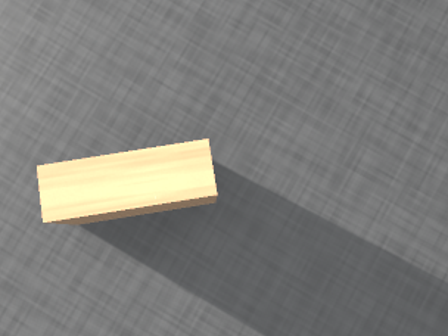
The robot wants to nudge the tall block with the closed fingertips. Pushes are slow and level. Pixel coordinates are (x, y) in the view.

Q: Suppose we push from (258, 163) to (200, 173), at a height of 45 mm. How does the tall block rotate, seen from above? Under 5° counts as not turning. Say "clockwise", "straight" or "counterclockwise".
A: straight
